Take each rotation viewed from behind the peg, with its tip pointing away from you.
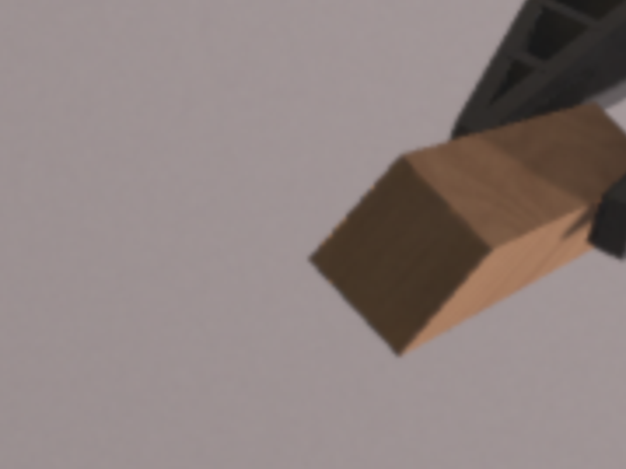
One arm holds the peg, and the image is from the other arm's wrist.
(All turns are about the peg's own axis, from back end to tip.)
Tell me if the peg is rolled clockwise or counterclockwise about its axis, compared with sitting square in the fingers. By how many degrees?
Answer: 18° counterclockwise

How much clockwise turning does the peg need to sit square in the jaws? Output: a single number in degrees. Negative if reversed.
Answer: 18
